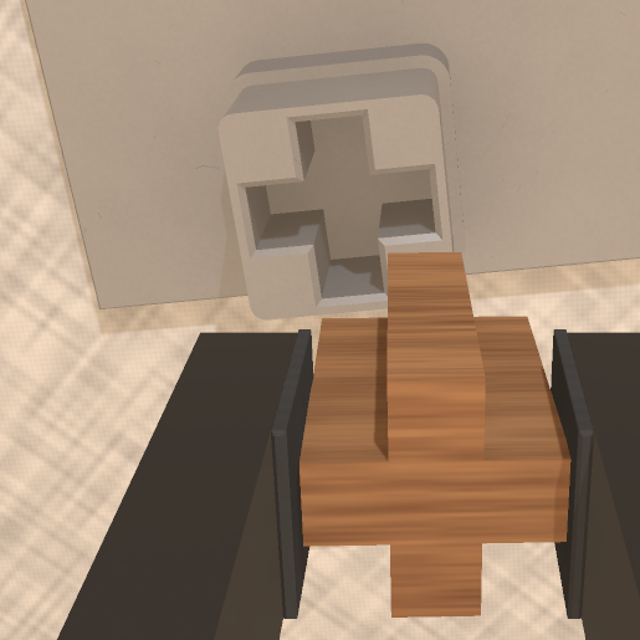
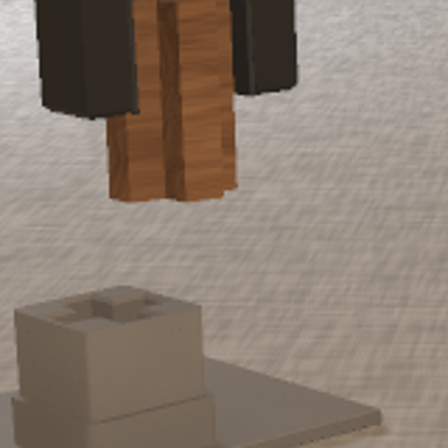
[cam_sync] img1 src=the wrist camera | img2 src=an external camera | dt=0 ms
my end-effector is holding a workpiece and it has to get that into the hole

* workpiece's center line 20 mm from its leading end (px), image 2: (169, 105)
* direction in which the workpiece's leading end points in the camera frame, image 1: [-0.03, -0.41, 0.91]
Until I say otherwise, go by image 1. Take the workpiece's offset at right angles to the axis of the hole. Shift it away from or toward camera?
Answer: Toward
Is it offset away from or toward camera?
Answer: Away
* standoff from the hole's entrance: 26.6 mm
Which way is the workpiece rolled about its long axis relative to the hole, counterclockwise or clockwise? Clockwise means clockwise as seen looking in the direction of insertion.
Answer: clockwise
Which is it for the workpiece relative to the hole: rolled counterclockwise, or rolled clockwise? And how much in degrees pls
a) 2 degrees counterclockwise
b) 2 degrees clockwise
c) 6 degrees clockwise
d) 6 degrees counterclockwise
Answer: c
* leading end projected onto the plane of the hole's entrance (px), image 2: (179, 307)
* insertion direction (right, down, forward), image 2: [0.07, 0.96, 0.28]
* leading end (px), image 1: (425, 350)
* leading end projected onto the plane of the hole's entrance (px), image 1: (425, 283)
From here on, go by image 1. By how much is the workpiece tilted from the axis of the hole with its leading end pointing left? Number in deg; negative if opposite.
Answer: 1
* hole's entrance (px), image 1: (340, 212)
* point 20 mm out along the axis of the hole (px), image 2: (101, 223)
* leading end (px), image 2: (173, 194)
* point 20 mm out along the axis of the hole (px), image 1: (330, 254)
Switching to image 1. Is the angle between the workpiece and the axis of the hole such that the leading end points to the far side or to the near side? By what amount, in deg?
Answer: 3 degrees to the far side
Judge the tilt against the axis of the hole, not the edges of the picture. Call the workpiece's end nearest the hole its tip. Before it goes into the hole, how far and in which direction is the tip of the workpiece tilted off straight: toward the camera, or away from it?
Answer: 3° away from the camera
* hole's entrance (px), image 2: (106, 307)
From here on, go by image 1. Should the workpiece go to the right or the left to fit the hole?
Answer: It should go to the left.
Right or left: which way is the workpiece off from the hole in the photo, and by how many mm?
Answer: Right, 14.3 mm
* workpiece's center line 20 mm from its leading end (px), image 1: (429, 409)
